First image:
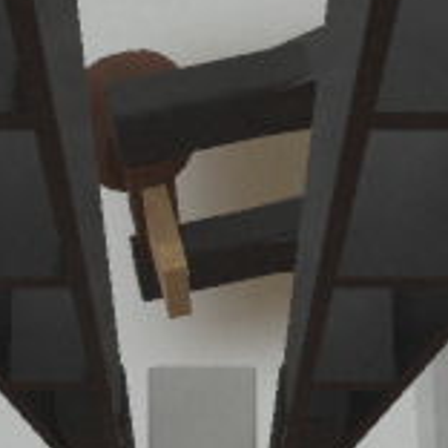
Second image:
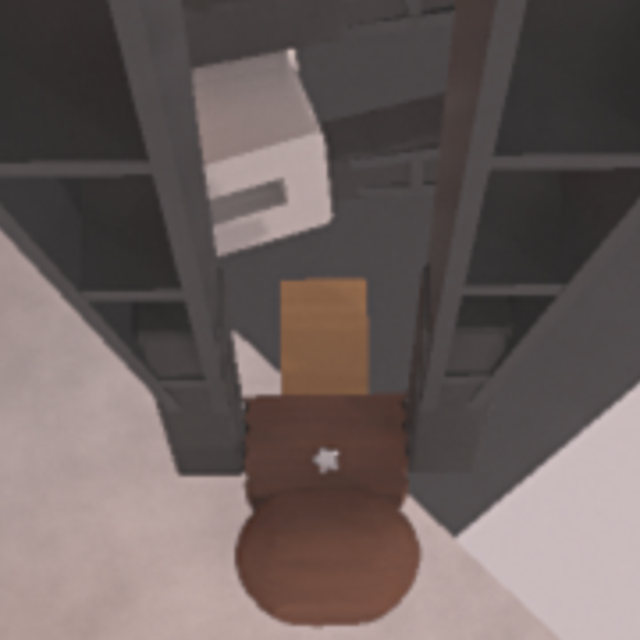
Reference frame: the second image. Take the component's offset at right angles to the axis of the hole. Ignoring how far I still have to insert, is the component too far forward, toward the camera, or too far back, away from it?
It's too far back.
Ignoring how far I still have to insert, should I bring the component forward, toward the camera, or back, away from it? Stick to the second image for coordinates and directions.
I should bring it forward.
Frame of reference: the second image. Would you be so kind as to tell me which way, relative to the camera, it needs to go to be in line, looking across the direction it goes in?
Toward the camera
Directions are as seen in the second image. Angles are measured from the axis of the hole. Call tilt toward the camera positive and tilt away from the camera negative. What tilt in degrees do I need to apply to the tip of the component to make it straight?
-10°
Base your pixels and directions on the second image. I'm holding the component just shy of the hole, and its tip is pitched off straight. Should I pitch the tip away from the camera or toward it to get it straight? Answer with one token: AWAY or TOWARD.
AWAY
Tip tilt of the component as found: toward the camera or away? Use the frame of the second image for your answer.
As found, the tip is tilted 10° toward the camera.
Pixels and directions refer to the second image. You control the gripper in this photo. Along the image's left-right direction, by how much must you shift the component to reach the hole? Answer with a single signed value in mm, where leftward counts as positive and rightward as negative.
+6 mm
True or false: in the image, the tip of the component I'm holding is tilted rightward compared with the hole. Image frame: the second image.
True
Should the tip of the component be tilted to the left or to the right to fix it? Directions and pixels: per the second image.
The tip should be tilted to the left.
